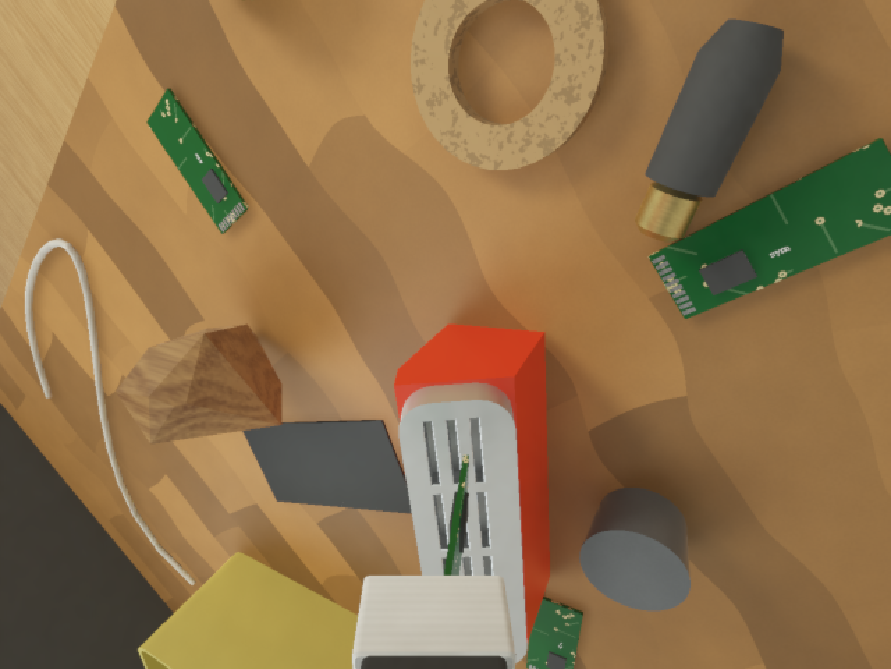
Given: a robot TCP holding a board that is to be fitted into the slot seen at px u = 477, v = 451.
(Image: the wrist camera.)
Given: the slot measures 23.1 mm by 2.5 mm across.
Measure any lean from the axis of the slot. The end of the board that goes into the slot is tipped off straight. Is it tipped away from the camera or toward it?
toward
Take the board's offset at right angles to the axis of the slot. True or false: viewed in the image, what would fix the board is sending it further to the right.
True
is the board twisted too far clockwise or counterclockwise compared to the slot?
clockwise
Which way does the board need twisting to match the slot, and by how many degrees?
Counterclockwise, 6°
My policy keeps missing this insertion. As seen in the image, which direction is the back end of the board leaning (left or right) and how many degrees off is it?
Left, 7 degrees
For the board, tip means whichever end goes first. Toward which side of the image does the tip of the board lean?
Right
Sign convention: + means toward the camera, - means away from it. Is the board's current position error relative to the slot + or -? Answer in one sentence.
The error is -.
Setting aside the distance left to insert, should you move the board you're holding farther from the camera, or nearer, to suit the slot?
Nearer
